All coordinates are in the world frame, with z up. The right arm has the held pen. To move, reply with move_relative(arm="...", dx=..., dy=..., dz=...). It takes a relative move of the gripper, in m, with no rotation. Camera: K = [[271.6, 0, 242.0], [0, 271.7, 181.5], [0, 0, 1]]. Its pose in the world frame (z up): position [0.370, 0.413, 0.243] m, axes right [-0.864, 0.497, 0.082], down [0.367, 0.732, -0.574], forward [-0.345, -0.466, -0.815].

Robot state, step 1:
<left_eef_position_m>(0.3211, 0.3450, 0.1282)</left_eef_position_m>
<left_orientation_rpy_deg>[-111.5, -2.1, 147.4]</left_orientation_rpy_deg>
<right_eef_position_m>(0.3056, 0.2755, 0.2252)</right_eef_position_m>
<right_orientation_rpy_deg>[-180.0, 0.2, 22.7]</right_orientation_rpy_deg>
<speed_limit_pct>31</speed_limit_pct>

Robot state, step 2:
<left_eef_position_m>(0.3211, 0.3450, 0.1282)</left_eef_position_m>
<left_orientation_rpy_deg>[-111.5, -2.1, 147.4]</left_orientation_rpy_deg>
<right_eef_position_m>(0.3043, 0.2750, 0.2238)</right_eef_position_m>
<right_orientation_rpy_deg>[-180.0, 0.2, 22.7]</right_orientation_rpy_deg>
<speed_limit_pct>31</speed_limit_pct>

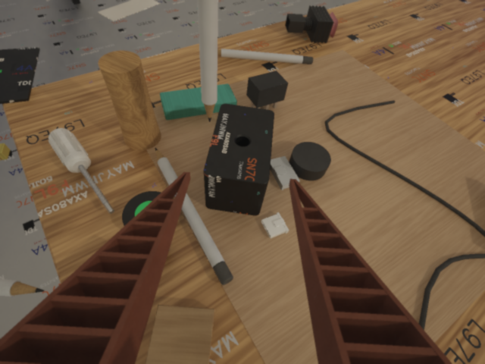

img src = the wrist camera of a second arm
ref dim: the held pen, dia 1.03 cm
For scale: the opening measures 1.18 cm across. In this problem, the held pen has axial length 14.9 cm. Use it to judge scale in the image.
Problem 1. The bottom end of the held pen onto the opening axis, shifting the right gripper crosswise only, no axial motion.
move_relative(arm="right", dx=-0.0255, dy=0.0086, dz=0.0000)
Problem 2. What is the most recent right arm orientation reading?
[-180.0, 0.2, 22.7]
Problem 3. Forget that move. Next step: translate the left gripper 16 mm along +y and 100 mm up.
move_relative(arm="left", dx=0.0000, dy=0.0160, dz=0.1000)
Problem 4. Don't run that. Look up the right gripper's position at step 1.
(0.3056, 0.2755, 0.2252)
